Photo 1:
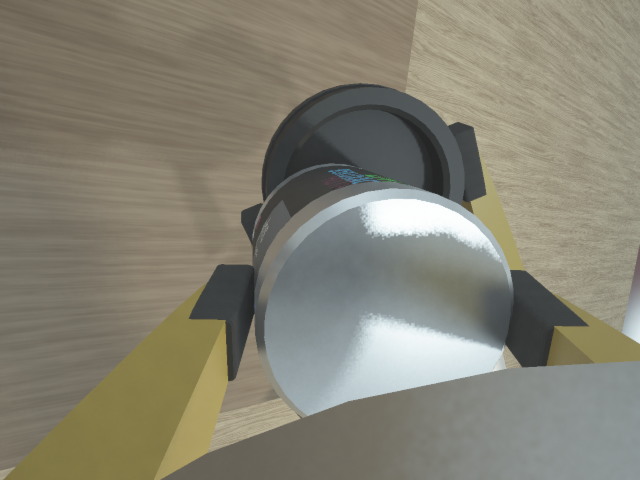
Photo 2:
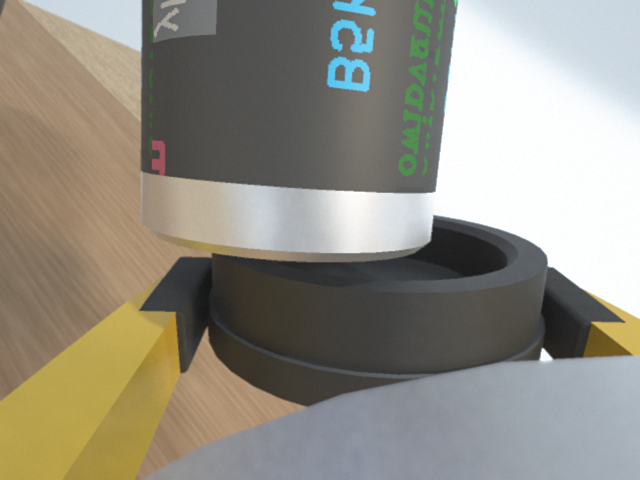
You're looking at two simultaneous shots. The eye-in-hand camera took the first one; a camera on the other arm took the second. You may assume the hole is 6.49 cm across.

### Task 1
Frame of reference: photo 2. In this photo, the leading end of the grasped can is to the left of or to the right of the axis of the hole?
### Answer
left
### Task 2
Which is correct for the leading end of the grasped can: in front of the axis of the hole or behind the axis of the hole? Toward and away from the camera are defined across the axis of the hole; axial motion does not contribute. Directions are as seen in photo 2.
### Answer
in front
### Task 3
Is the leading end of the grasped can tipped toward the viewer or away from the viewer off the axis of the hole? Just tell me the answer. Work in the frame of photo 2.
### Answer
toward
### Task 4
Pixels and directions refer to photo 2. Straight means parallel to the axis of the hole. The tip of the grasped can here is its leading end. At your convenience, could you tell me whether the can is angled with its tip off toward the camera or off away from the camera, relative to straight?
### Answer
Toward
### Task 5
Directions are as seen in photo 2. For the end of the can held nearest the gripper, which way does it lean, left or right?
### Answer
right
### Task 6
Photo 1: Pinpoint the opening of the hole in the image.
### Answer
(368, 193)
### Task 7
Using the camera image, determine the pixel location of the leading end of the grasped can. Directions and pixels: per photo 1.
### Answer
(331, 242)
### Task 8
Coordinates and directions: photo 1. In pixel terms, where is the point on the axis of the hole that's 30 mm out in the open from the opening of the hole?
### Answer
(389, 213)
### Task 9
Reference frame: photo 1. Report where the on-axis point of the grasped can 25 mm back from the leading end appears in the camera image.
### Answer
(343, 259)
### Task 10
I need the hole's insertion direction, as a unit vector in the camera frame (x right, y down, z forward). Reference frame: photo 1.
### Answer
[-0.14, -0.32, 0.94]
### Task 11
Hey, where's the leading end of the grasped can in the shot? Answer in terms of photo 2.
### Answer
(288, 232)
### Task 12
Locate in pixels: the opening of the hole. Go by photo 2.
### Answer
(373, 236)
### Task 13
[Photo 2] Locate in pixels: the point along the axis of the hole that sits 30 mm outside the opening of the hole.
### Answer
(381, 115)
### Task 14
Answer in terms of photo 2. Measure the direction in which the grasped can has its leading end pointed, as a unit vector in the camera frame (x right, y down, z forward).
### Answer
[-0.07, 0.98, 0.17]
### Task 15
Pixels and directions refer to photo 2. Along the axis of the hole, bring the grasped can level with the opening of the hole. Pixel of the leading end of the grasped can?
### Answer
(288, 245)
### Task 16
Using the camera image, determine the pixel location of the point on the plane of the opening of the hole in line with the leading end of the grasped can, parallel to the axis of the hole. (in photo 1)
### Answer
(329, 239)
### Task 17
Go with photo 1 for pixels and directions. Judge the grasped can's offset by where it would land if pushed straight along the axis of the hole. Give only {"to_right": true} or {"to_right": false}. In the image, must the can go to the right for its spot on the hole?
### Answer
{"to_right": true}
